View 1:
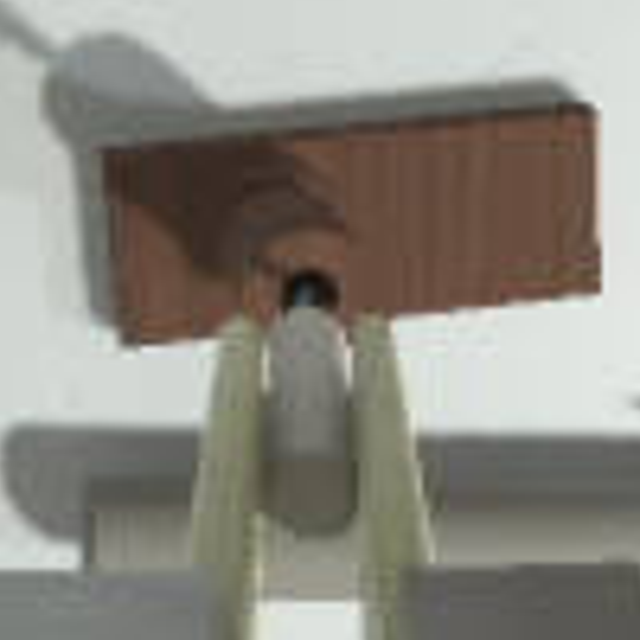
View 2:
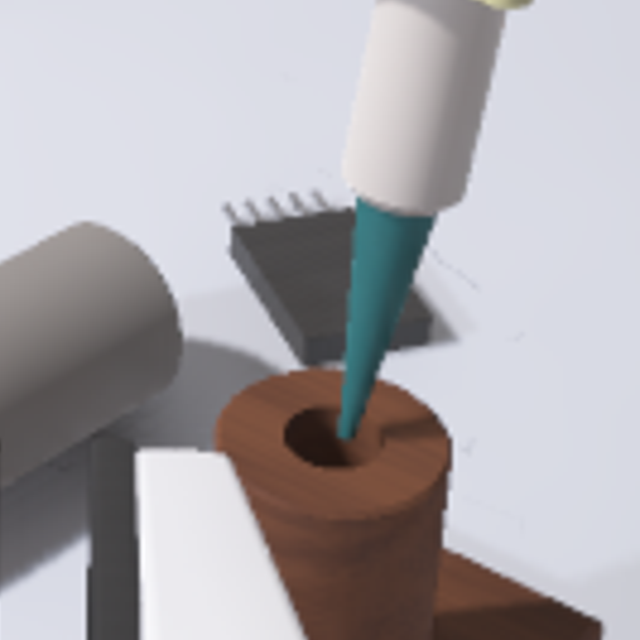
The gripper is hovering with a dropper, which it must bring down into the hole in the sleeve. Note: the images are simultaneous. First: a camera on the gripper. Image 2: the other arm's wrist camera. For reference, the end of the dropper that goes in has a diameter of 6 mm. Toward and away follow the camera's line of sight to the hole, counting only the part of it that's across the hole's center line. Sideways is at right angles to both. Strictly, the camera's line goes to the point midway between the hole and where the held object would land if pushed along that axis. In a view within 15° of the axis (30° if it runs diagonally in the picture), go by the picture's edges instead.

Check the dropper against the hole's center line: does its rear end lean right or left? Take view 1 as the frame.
Left

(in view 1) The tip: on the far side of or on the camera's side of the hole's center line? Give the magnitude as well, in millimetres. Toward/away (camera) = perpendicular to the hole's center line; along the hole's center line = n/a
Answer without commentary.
Camera's side, 1 mm

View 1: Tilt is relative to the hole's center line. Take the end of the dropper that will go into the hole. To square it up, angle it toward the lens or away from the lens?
Toward the lens

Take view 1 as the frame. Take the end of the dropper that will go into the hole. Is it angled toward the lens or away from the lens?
Away from the lens
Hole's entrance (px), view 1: [309, 296]
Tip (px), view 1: [305, 291]
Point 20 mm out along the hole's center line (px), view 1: [338, 351]
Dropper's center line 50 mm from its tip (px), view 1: [308, 442]
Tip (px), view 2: [347, 435]
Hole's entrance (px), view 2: [333, 437]
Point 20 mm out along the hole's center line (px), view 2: [354, 210]
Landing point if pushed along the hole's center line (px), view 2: [346, 438]
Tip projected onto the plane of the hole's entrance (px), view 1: [305, 290]
